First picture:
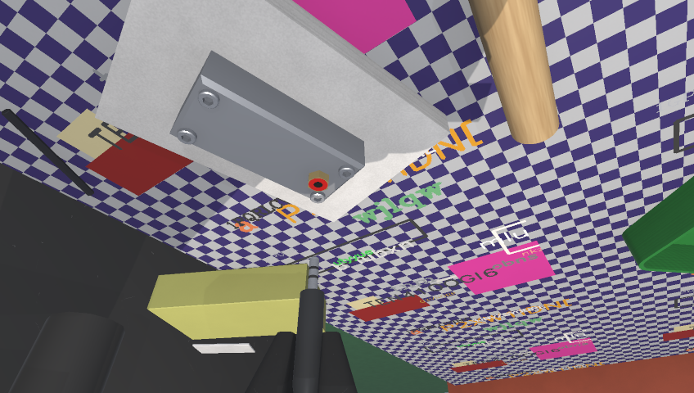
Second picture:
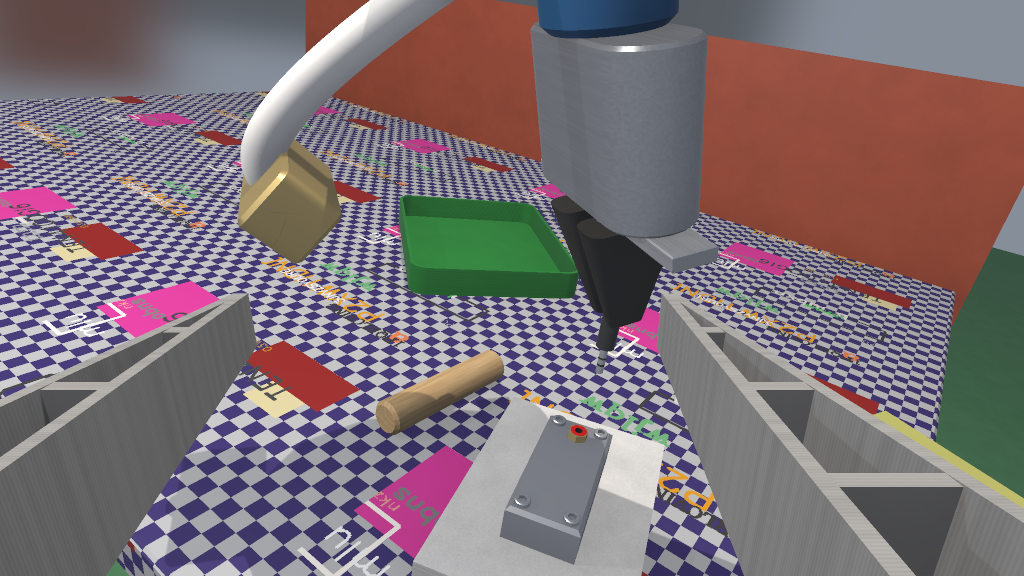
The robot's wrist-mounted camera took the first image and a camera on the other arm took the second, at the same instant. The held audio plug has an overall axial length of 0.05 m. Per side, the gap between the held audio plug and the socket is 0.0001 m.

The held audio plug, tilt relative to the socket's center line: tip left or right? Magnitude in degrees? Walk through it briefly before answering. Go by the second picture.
Tip at [598, 372]
20 mm back along its center line: [607, 334]
If it were straight, that would be at [607, 334]
The difference has a component of 0.0 px right
At about 2.3 px/mm, that's 0.0 / 2.3 = 0.0 mm
Its rear end leans asin(0.0 / 20) = 0° that way
=> 0 degrees
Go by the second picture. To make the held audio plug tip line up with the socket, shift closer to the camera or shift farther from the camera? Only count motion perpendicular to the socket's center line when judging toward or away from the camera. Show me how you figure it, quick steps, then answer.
The second picture: tip at [598, 372], socket at [578, 430]
The first picture: tip at [314, 257], socket at [318, 184]
Let g be the gap along the axis, d the offset away from the second picture's camera, and s the offset to the right in the second picture
s ≈ 2.9 mm
In the second picture it looks 27.4 mm out along the axis: 0.8 g + 0.6 d = 27.4
In the first picture it looks 0.4 mm across the axis (right is positive): 0.89 d - 0.46 s = 0.4
Solving: g = 32.8 mm, d = 1.9 mm
=> Closer
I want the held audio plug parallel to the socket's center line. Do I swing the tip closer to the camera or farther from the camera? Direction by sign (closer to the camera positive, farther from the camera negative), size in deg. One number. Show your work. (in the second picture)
If it were straight, the held audio plug would be seen about 59° from end-on
It's seen about 59° from end-on
Its rear end leans 59 - 59 = 0°
=> 0
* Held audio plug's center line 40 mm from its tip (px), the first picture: [307, 375]
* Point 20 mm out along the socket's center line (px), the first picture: [315, 224]
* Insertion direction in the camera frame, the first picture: [0.00, -0.78, 0.63]
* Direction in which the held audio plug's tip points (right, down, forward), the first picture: [0.00, -0.78, 0.63]
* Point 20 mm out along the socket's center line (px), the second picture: [586, 396]
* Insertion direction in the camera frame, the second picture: [-0.14, 0.89, 0.43]
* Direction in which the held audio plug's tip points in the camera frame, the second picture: [-0.14, 0.89, 0.43]
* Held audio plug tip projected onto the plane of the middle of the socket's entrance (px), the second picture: [585, 429]
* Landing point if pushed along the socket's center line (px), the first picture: [318, 190]
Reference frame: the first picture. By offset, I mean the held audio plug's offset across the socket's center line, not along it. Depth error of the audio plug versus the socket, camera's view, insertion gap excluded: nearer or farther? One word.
farther
